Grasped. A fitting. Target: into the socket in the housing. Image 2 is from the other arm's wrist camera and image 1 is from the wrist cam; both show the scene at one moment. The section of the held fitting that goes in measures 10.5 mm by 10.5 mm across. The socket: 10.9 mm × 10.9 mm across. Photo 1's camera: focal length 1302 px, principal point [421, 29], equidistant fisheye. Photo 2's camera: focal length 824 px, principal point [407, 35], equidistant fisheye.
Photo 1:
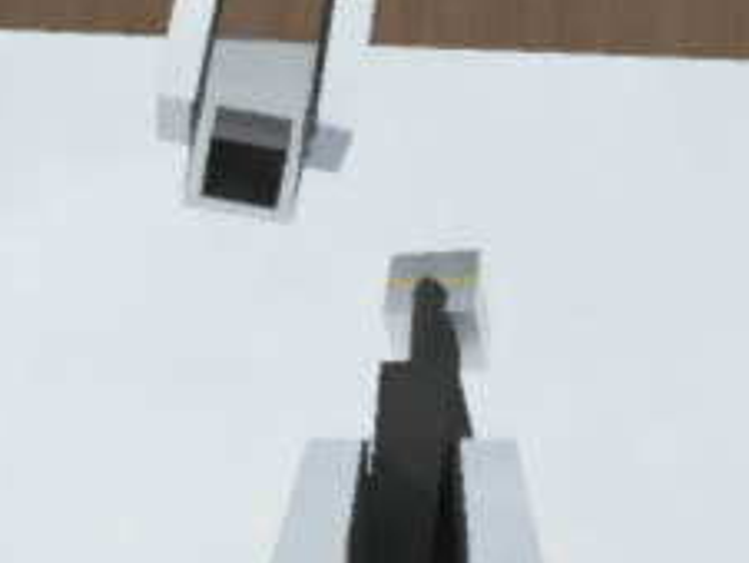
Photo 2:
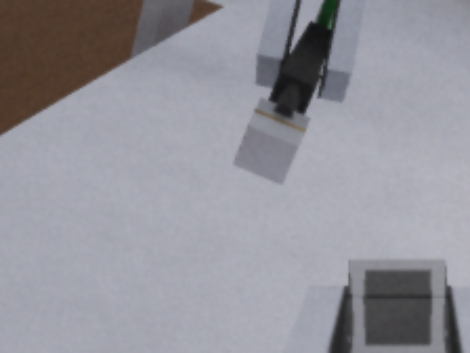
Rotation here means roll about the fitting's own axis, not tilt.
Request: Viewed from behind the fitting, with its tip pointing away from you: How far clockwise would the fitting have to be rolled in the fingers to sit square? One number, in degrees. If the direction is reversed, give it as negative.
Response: 10
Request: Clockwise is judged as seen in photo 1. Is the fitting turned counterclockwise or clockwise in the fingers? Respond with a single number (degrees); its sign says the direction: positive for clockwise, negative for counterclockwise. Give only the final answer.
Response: -10
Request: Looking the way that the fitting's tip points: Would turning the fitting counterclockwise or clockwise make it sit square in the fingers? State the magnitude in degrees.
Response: 10° clockwise
